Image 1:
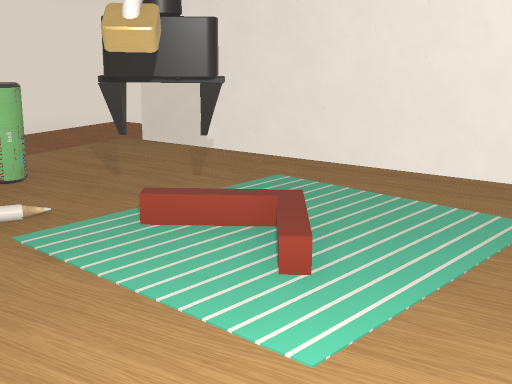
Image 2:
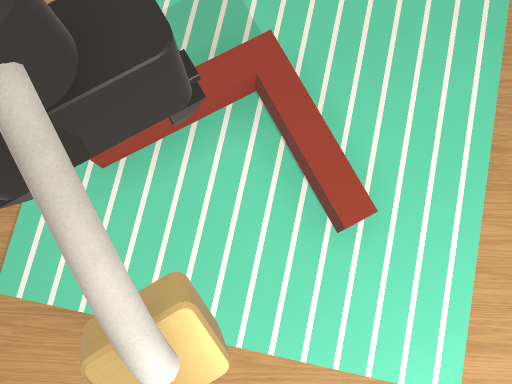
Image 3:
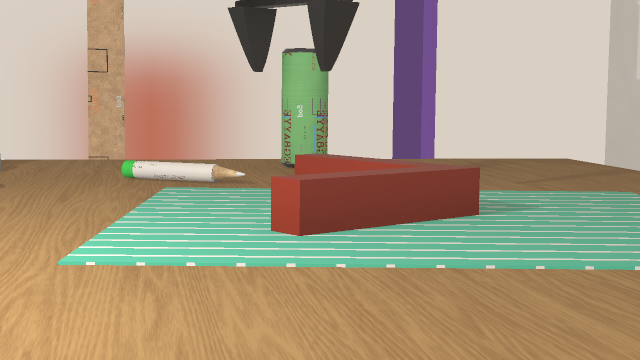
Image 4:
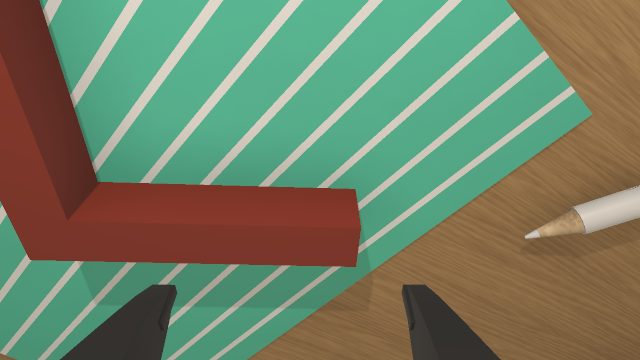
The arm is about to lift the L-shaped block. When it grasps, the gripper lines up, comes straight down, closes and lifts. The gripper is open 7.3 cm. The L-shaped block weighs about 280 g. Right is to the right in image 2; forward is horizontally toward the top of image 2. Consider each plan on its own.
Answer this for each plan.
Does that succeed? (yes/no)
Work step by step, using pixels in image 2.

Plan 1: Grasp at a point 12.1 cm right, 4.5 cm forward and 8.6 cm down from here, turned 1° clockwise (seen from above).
Open fingertips: (261, 146) and (338, 105)
Their height above the table: 1.7 cm
Way in: clear.
The fingers overlap it by 1.8 cm from their tips.
Width at the pads: 2.7 cm
Once gripped, the pads press on it head-on.
Weight: about 280 g
Center of mass: (241, 120), 4.8 cm horizontally from the middle of where it's gripped
The pads can hold that.
Answer: yes

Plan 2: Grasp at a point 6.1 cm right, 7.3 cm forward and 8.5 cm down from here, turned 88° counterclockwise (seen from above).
Open fingertips: (207, 56) and (247, 130)
Their height above the table: 1.8 cm
Way in: clear.
The fingers overlap it by 1.6 cm from their tips.
Width at the pads: 2.7 cm
Once gripped, the pads press on it head-on.
Weight: about 280 g
Center of mass: (241, 120), 3.7 cm horizontally from the middle of where it's gripped
The pads can hold that.
Answer: yes
